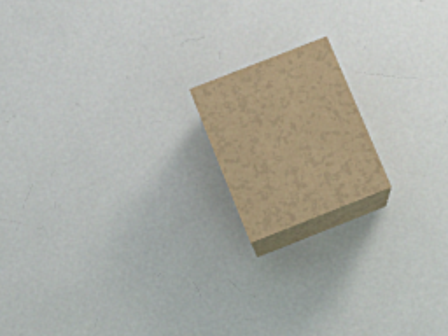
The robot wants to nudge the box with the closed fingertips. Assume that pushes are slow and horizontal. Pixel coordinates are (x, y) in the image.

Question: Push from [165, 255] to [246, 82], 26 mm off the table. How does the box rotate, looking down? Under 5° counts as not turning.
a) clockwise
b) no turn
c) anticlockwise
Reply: a
